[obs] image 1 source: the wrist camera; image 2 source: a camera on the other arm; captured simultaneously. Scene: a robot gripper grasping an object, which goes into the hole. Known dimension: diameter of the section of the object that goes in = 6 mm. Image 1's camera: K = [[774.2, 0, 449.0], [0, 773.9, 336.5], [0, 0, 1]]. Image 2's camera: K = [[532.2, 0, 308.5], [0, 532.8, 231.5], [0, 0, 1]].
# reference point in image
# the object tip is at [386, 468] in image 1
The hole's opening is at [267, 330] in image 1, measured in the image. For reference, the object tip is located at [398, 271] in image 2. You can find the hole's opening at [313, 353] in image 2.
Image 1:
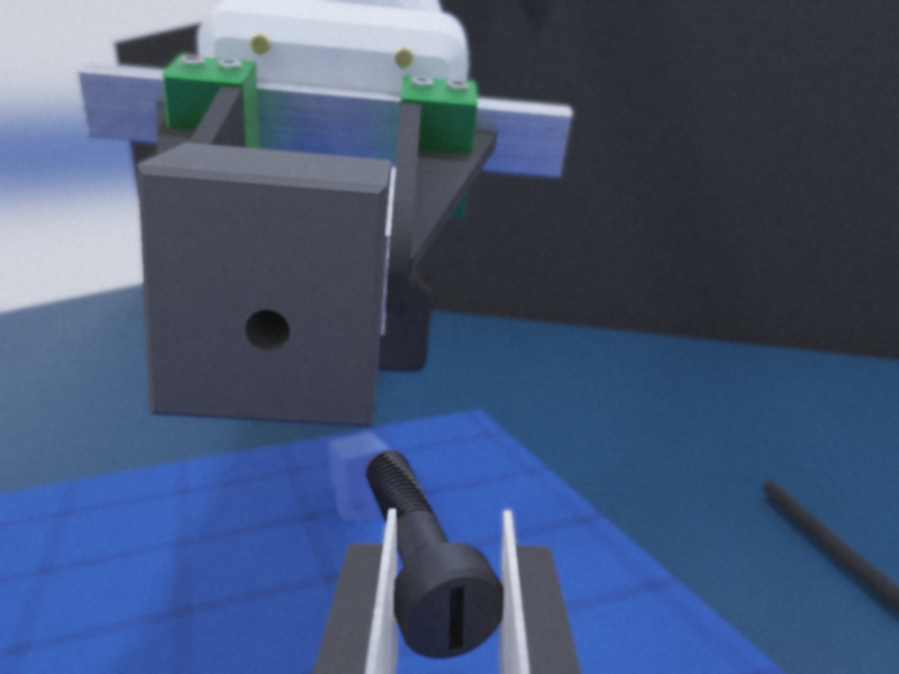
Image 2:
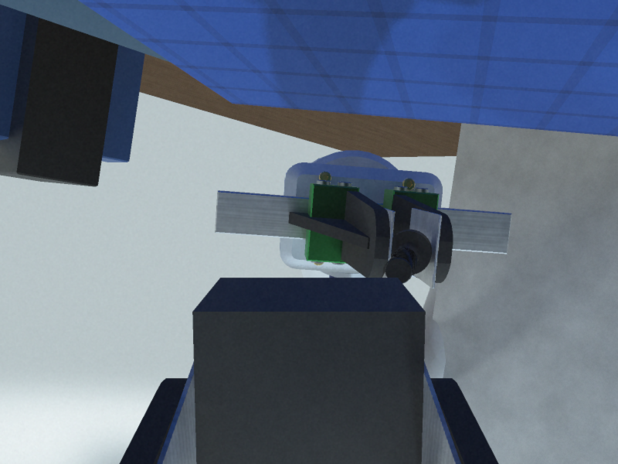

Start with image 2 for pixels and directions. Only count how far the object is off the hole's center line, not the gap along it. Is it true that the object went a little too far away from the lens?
No
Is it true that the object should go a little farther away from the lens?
Yes
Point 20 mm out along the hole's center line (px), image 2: [312, 323]
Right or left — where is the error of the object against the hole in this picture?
Right
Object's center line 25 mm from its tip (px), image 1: [442, 589]
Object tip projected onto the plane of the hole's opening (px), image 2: [410, 284]
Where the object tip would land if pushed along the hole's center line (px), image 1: [389, 422]
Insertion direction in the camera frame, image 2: [0.00, 0.12, -0.99]
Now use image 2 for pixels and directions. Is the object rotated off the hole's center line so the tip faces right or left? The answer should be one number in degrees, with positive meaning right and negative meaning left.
-15
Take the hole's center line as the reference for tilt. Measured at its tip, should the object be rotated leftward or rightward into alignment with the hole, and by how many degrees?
Rightward, 15°
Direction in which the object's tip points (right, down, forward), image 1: [-0.31, -0.37, 0.88]
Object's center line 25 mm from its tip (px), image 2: [408, 253]
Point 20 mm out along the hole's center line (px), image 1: [238, 389]
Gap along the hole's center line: 13.4 mm
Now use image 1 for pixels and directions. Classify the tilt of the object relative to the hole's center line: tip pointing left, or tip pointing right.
Left
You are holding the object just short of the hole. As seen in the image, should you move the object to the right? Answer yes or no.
No
